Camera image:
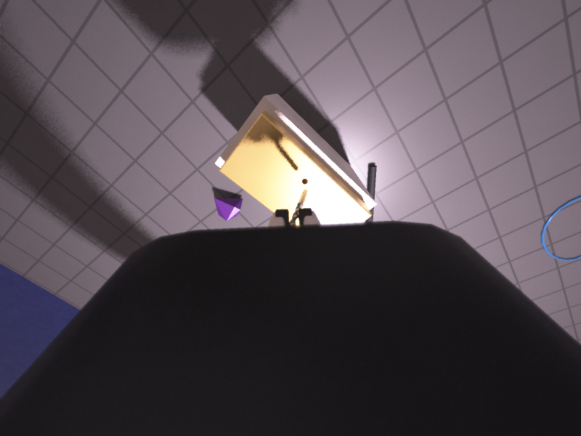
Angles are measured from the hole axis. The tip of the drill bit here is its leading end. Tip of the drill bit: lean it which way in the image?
Left
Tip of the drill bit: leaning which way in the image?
Right
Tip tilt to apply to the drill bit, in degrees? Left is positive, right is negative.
+7.7°
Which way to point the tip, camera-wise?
Toward the camera.
